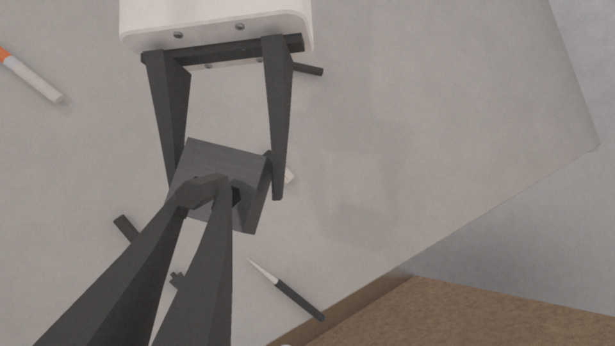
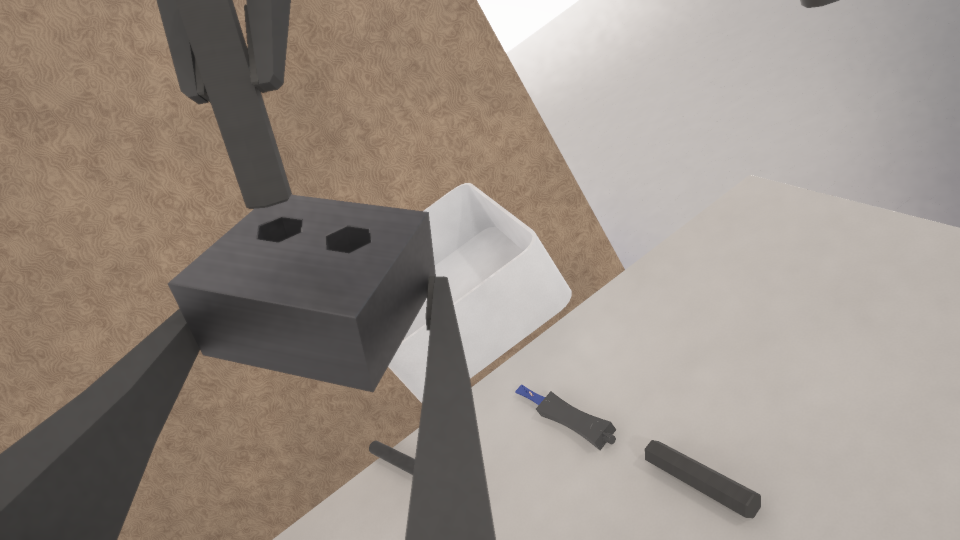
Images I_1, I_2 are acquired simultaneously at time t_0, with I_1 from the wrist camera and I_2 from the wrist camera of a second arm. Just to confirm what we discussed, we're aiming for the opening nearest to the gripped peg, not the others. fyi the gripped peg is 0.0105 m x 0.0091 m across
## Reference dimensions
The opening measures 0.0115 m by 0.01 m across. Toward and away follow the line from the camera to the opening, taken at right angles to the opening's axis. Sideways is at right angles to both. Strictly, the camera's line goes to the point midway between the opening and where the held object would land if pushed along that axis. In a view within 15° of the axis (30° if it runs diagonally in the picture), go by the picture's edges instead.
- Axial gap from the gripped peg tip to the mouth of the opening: 9.8 mm
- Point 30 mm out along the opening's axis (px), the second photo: (241, 106)
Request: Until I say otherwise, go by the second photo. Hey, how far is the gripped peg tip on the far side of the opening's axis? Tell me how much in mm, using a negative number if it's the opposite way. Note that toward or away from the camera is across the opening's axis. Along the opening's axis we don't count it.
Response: -4.9
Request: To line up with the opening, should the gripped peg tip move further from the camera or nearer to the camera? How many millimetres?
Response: 4.9 mm further
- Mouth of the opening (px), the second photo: (280, 228)
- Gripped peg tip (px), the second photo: (270, 202)
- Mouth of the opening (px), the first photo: (230, 196)
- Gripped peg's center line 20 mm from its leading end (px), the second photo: (240, 110)
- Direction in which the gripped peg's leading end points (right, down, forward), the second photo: [0.17, 0.92, 0.36]
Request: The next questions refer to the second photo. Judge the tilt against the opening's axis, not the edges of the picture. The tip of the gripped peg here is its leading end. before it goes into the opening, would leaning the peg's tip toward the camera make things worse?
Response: yes
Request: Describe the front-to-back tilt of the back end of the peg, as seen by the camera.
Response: Leaning away from the camera
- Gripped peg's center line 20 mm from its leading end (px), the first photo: (209, 187)
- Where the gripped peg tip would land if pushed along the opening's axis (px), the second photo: (281, 239)
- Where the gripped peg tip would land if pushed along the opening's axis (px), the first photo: (226, 187)
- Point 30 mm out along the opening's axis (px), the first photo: (206, 185)
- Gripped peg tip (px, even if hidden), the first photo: (219, 183)
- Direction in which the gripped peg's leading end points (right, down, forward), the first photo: [-0.04, -0.05, 1.00]
